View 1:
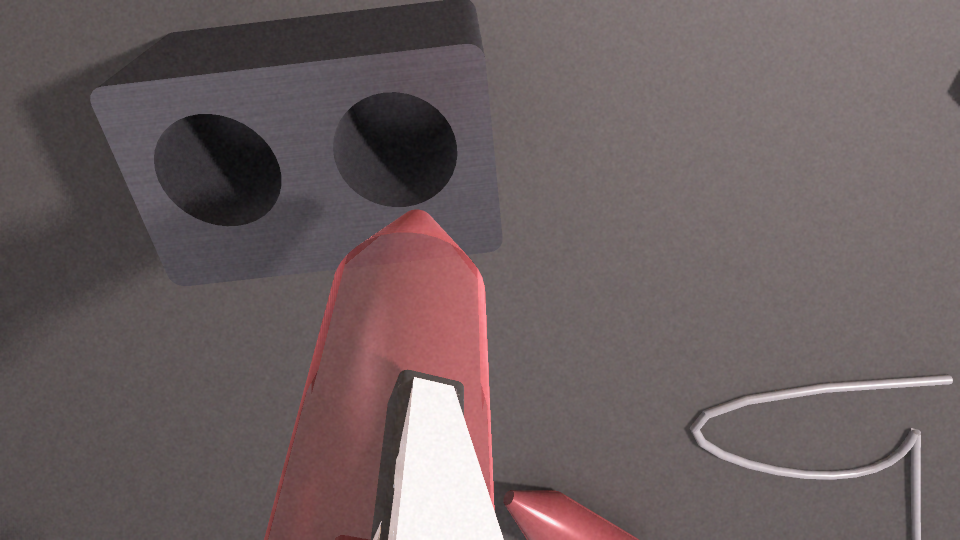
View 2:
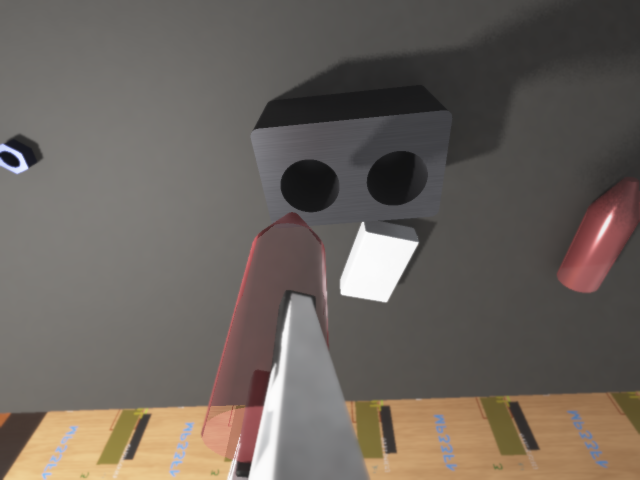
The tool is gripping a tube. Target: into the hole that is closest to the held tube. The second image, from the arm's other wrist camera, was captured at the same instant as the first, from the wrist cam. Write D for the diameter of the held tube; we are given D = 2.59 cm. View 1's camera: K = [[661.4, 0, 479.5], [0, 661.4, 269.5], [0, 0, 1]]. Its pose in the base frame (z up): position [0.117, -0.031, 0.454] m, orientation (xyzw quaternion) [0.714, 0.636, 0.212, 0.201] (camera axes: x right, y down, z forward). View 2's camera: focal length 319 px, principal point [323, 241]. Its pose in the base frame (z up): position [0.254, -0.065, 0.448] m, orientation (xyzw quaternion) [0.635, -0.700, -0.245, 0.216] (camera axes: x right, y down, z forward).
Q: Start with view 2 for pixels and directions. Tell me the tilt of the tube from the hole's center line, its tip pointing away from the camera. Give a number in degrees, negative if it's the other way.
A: 2
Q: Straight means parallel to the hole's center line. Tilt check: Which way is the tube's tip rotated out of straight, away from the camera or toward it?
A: The tip is rotated 2° away from the camera.
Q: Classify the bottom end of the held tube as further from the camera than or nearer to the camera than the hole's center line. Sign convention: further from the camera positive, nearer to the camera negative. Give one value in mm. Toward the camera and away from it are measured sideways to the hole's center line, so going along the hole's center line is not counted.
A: -1
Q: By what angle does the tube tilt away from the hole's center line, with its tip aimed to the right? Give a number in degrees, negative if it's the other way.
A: -1
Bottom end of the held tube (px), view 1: [417, 223]
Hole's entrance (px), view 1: [395, 152]
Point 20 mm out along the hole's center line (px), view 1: [390, 191]
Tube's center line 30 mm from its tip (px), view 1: [406, 322]
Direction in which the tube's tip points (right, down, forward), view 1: [-0.02, -0.59, 0.81]
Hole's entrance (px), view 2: [310, 187]
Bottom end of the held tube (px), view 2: [292, 218]
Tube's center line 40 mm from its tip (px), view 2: [284, 287]
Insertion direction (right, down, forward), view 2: [0.01, -0.62, 0.79]
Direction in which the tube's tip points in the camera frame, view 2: [-0.02, -0.59, 0.81]
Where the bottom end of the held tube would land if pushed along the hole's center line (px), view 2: [297, 183]
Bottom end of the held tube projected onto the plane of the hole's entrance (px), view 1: [421, 159]
